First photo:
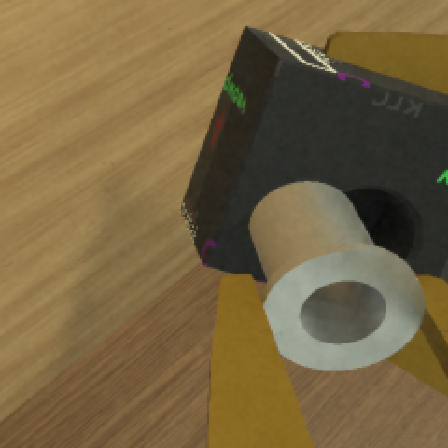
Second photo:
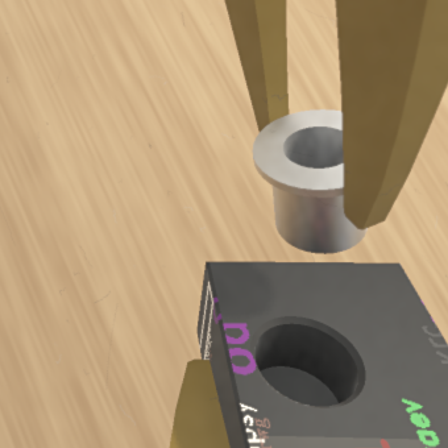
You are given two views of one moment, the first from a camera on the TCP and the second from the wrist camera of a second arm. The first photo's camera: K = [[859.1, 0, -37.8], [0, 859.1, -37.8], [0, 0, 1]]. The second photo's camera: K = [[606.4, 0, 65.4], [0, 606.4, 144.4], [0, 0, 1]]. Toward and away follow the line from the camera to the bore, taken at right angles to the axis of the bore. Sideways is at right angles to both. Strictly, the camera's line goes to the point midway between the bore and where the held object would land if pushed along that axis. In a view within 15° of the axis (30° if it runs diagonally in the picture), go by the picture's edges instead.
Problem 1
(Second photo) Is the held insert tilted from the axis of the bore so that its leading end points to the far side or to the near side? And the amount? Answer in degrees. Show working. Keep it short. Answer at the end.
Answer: If it were straight, the held insert would be seen about 53° from end-on
It's seen about 45° from end-on
Its tail end leans 53 - 45 = 8° to the near side, so its leading end points to the far side
Answer: far side, 8°
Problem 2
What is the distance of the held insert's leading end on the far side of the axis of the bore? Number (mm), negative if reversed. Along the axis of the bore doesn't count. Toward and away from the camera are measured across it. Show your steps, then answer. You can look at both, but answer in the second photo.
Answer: The second photo: leading end at (320, 221), bore at (306, 358)
The first photo: leading end at (301, 223), bore at (366, 237)
Let g be the gap along the axis, d the offset away from the second photo's camera, and s the offset to the right in the second photo
s ≈ -4.4 mm
In the second photo it looks 29.4 mm out along the axis: 0.66 g + 0.75 d + 0.02 s = 29.4
In the first photo it looks -7.9 mm out along the axis: 0.56 g - 0.82 d - 0.11 s = -7.9
Solving: g = 18.6 mm, d = 22.9 mm
Answer: 22.9
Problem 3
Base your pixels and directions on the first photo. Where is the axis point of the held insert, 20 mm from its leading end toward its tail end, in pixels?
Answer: (339, 305)
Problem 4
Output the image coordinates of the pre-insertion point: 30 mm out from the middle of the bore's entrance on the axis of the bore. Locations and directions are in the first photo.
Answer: (436, 320)
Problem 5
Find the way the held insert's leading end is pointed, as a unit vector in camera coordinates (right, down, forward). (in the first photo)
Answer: [0.05, -0.40, 0.92]
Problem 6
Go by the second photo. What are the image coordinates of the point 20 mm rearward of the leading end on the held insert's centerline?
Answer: (318, 153)
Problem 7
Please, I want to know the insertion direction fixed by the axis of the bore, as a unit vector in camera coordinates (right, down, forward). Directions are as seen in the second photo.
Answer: [0.03, 0.84, 0.54]
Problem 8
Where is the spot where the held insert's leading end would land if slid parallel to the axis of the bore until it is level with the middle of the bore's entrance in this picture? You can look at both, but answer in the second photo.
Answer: (305, 280)
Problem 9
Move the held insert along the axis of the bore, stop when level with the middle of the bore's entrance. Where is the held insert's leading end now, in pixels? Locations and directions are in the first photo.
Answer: (272, 181)
